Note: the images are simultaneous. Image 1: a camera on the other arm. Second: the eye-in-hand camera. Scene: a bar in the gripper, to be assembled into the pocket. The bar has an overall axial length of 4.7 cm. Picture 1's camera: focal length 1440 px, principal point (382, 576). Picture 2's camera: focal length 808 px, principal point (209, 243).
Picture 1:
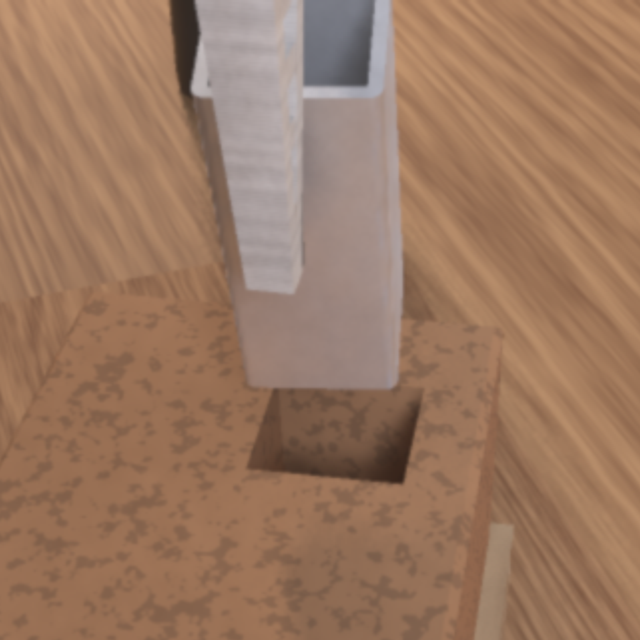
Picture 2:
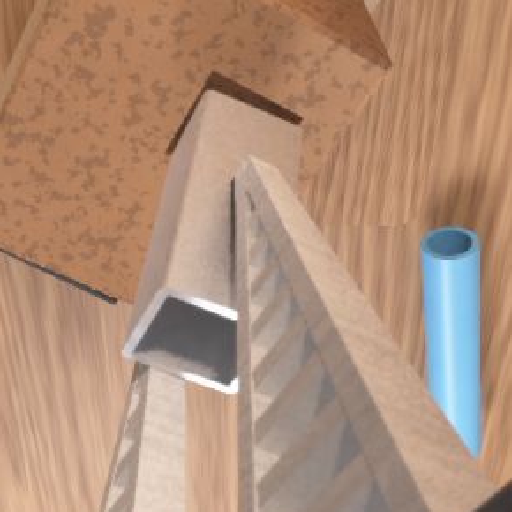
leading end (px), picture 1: (326, 329)
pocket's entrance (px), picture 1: (338, 427)
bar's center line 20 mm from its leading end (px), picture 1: (314, 220)
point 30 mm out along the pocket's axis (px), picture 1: (332, 236)
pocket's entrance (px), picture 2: (233, 136)
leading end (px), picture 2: (234, 145)
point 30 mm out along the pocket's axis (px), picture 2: (234, 212)
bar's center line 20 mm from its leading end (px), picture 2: (222, 218)
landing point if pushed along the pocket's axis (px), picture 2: (234, 116)
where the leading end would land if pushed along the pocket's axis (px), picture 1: (328, 407)
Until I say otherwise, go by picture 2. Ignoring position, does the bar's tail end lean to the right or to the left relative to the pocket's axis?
left
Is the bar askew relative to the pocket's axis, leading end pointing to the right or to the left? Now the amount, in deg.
7° right
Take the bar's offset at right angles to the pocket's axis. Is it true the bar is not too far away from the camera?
Yes
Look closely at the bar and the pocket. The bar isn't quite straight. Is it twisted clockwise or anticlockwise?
anticlockwise
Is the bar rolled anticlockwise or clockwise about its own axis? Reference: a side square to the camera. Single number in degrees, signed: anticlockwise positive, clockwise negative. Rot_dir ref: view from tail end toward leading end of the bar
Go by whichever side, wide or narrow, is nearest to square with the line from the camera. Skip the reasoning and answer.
-16
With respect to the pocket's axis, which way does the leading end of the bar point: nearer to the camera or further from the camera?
nearer
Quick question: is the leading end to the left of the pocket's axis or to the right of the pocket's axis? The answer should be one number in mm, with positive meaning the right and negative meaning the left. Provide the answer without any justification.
0.3
